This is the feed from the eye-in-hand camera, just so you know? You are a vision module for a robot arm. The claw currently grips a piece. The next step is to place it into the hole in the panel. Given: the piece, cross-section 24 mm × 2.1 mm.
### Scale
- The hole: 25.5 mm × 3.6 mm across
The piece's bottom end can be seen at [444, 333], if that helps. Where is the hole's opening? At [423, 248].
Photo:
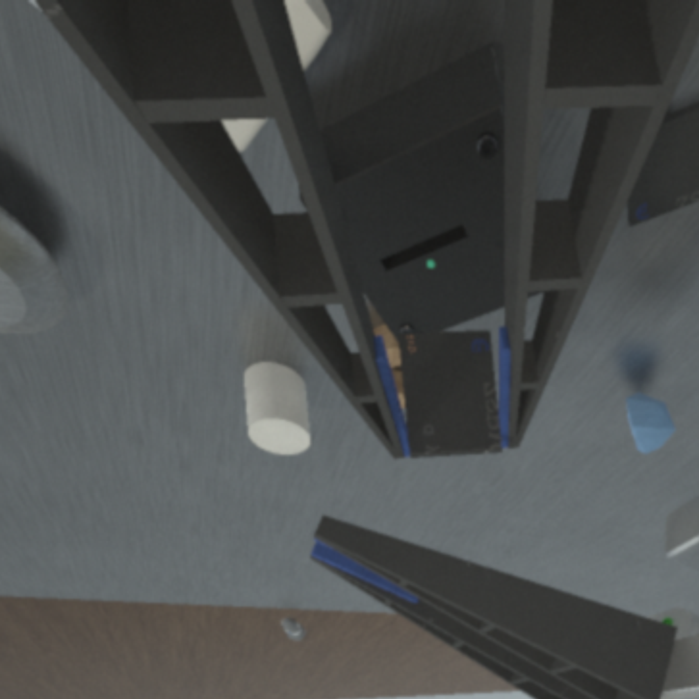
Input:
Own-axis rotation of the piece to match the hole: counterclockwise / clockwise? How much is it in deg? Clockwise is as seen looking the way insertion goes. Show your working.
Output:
Across its leading end, its midline runs from [398, 335] to [490, 332]
Matched to the hole, that would run from [403, 346] to [487, 320]
So it's rolled about 19° clockwise
Final answer: 19° counterclockwise
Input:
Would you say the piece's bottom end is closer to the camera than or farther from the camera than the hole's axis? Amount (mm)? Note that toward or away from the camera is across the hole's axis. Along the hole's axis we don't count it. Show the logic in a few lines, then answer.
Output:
Leading end at [444, 333], hole at [423, 248]
Gap along the axis ≈ 31.3 mm
Pushed straight in, it lands at [430, 231]
Its miss has a component of 16.6 px closer to the camera
Scale that way ≈ 3.74 px/mm
Offset = 16.6 / 3.74 = 4.4 mm
Final answer: 4.4 mm closer
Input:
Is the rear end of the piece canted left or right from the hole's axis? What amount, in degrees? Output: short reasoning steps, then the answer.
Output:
Leading end at [444, 333]
30 mm back along its center line: [455, 446]
If it were straight, that would be at [458, 438]
The difference has a component of 3.7 px left
At about 3.89 px/mm, that's 3.7 / 3.89 = 1.0 mm
Its rear end leans asin(1.0 / 30) = 2° that way, so its leading end points right
Final answer: 2° left
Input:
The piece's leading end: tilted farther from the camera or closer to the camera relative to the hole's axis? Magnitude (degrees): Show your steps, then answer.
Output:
Leading end at [444, 333]
30 mm back along its center line: [455, 446]
If it were straight, that would be at [458, 438]
The difference has a component of 8.5 px farther from the camera
At about 2.46 px/mm, that's 8.5 / 2.46 = 3.5 mm
Its rear end leans asin(3.5 / 30) = 7° that way, so its leading end points closer to the camera
Final answer: 7° closer
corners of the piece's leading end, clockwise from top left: [397, 332], [490, 329], [490, 335], [398, 338]
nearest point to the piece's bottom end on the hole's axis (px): [436, 348]
